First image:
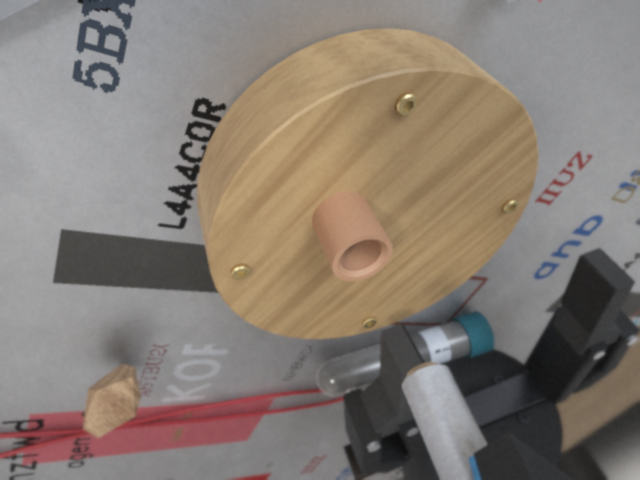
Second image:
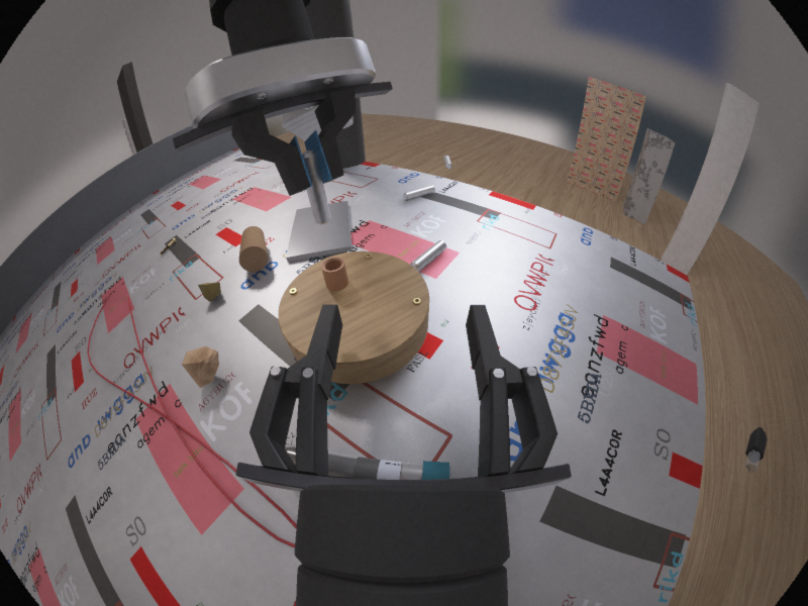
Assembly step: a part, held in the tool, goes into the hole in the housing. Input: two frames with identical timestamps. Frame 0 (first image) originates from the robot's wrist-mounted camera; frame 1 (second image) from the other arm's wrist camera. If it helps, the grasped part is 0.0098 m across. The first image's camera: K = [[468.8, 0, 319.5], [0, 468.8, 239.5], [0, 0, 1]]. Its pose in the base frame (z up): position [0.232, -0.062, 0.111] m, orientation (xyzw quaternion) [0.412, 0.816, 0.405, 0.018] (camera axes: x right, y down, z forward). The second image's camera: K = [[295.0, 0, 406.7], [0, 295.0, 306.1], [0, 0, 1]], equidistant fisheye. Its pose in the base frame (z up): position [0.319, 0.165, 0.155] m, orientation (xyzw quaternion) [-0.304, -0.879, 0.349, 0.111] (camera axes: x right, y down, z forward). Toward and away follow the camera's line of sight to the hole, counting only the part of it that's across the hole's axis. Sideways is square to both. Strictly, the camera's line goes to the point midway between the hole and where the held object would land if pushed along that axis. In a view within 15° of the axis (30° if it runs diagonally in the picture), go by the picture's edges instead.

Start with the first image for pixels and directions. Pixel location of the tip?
(422, 371)
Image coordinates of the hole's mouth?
(362, 258)
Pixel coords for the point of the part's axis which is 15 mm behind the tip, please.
(456, 446)
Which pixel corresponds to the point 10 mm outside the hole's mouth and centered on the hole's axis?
(378, 289)
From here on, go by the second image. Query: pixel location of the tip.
(323, 221)
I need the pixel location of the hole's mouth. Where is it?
(332, 264)
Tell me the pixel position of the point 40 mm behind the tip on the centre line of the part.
(307, 157)
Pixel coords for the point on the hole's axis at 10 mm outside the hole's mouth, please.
(330, 251)
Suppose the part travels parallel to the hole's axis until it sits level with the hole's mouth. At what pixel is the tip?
(333, 263)
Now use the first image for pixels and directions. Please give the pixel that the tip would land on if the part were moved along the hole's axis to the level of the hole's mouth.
(363, 258)
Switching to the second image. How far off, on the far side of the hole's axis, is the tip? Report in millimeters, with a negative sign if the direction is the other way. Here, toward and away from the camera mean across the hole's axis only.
0.1
